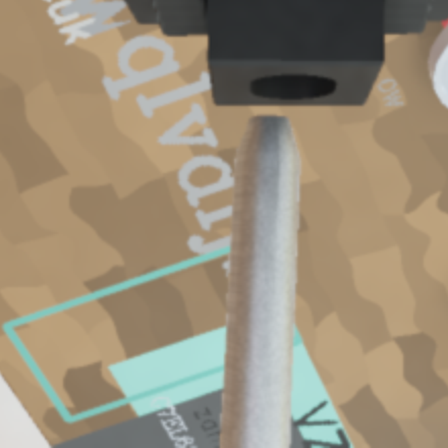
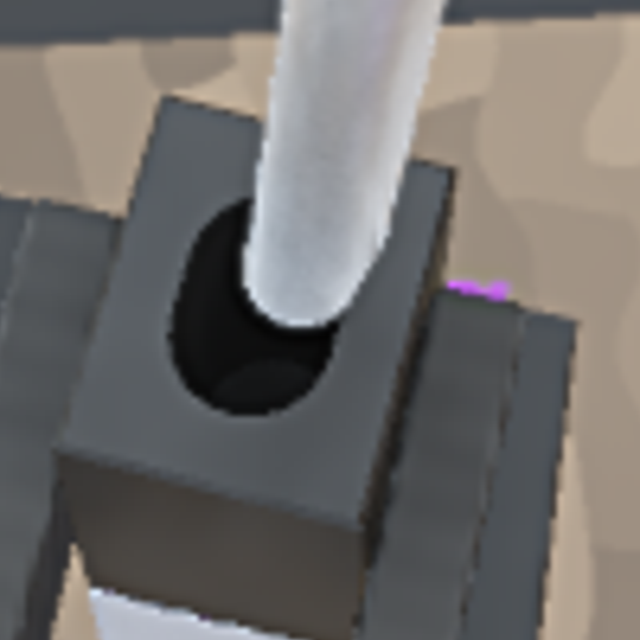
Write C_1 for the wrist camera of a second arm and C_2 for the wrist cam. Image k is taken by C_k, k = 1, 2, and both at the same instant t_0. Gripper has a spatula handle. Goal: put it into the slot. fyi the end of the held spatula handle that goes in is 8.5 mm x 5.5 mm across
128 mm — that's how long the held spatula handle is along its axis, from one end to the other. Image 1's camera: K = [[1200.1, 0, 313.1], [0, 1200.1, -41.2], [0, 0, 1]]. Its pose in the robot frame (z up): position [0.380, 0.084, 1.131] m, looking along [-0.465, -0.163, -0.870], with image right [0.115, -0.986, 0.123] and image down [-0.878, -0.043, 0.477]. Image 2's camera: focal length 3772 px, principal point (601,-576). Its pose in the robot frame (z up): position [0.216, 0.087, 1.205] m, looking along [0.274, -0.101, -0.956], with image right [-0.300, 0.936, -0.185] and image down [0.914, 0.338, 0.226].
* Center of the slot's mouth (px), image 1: (292,87)
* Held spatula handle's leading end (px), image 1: (268,118)
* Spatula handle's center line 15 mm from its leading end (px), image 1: (261,276)
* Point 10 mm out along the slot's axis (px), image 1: (293,191)
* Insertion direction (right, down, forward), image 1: [-0.01, -0.95, 0.31]
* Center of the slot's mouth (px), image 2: (259,304)
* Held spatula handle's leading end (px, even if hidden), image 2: (312,272)
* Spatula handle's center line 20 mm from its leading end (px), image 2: (340,130)
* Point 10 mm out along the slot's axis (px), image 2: (257,251)
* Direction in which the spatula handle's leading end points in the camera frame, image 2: [-0.13, 0.52, 0.85]
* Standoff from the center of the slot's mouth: 2.7 mm
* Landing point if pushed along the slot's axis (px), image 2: (311,286)
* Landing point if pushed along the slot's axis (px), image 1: (268,90)
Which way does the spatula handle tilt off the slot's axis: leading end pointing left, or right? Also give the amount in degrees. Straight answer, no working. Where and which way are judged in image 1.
2.5 deg right
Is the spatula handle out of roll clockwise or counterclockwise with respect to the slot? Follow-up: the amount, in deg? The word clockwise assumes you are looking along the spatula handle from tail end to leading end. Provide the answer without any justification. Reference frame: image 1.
15.8 deg clockwise
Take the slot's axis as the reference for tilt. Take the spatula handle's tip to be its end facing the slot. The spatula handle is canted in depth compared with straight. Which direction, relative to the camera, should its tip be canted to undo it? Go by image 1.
Away from the camera
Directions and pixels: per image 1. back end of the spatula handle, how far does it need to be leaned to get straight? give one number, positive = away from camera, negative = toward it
-4.4°
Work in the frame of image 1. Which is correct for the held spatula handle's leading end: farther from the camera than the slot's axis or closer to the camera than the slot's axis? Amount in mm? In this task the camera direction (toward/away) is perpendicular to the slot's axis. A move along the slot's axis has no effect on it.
1.5 mm farther
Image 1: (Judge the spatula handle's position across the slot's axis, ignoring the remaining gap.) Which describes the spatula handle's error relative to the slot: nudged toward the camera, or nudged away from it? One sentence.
It's nudged away from the camera.
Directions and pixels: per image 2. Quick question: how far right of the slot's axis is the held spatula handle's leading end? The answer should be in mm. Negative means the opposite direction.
2.6
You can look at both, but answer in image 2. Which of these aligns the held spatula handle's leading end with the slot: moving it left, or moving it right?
Left
